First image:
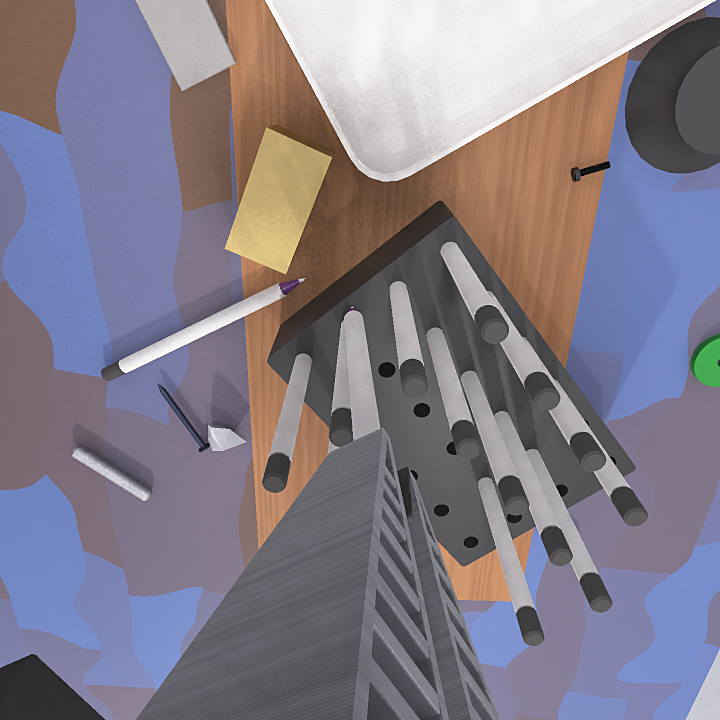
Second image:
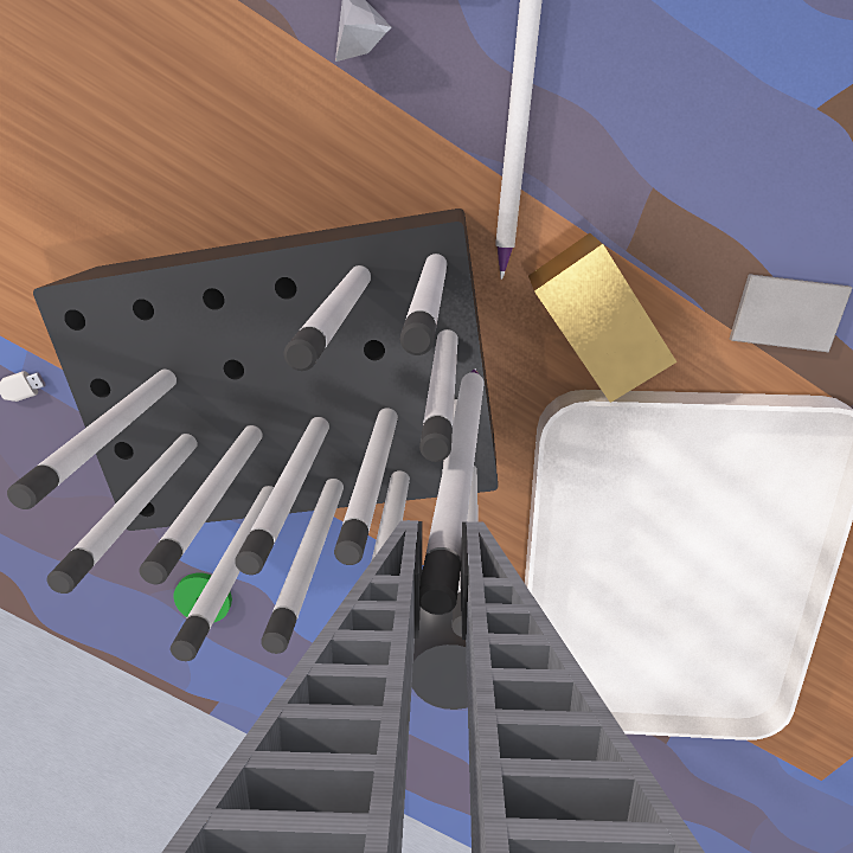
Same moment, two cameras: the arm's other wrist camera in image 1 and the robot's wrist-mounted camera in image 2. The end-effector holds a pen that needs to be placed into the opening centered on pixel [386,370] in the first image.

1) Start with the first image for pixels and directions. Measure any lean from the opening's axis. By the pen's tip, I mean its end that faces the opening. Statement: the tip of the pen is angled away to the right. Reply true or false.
false

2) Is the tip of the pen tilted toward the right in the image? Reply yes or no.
no

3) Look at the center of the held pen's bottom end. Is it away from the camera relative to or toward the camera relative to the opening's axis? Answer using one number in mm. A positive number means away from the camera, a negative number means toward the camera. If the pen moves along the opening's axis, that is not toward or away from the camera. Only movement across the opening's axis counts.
-40

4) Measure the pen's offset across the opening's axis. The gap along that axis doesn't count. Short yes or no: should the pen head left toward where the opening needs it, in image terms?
No

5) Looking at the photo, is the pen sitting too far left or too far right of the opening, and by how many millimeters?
Too far left, 17 mm

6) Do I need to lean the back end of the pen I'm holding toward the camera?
Yes.

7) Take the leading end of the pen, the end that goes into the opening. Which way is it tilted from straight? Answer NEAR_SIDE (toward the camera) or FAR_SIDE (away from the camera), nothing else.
NEAR_SIDE
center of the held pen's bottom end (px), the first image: (352, 307)
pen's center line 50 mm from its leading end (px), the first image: (357, 351)
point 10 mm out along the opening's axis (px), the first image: (387, 378)
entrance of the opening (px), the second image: (374, 350)
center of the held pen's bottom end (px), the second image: (474, 369)
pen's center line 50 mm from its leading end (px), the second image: (466, 420)
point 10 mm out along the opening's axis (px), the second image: (371, 357)
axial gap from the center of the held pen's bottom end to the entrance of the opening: 12 mm
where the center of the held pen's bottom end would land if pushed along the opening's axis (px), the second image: (474, 360)
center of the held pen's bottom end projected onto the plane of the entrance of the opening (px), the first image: (352, 299)
